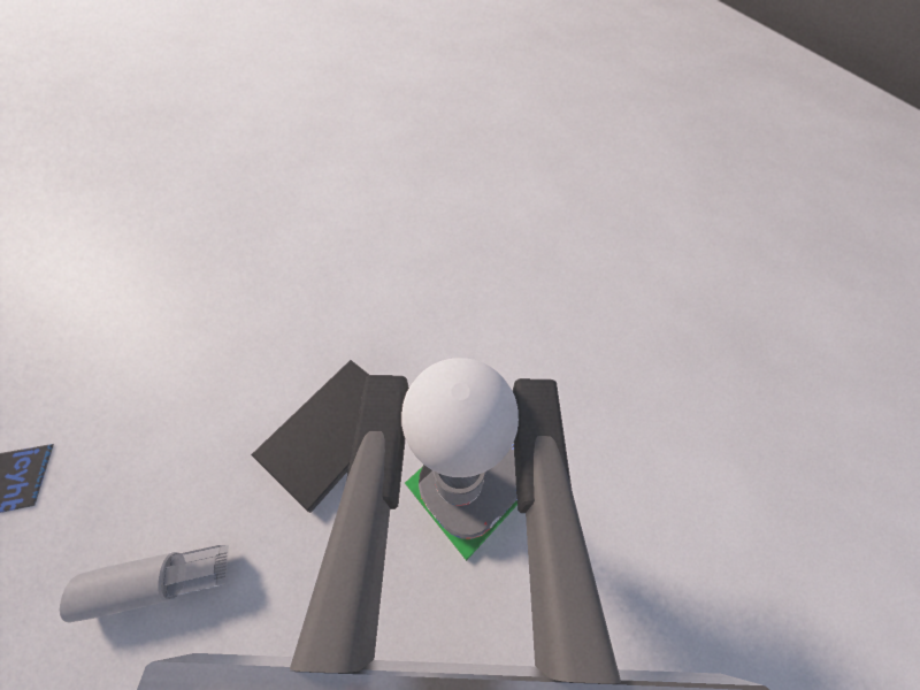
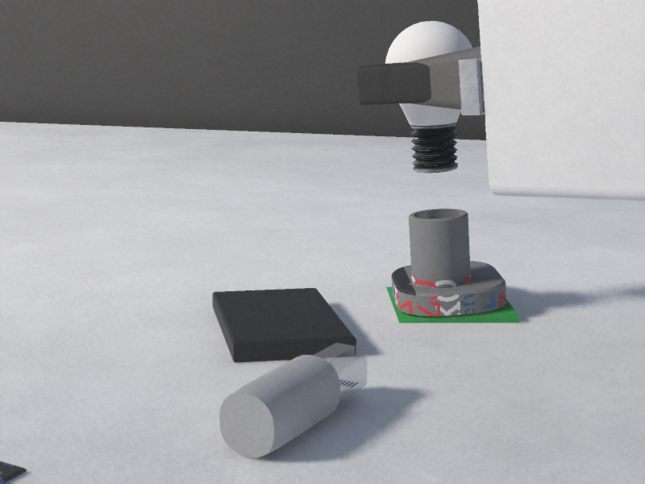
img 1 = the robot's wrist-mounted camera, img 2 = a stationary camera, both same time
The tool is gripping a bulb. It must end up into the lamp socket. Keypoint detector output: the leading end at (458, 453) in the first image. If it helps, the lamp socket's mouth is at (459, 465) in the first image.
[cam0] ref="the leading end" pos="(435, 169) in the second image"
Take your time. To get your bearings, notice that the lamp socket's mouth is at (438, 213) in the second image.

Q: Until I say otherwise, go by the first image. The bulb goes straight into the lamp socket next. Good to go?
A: Yes. It's lined up and straight, so guide it straight in.
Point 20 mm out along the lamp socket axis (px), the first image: (460, 446)
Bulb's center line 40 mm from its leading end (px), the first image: (460, 398)
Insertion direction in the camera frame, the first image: [0.00, 0.56, 0.83]
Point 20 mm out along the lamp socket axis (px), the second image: (434, 148)
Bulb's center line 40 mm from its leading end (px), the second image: (429, 34)
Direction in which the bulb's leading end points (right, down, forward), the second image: [0.07, 0.98, 0.20]
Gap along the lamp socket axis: 13.6 mm
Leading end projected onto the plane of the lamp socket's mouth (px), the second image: (437, 214)
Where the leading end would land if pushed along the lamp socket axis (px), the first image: (458, 465)
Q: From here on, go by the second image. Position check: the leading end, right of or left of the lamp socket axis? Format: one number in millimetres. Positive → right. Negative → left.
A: -0.2
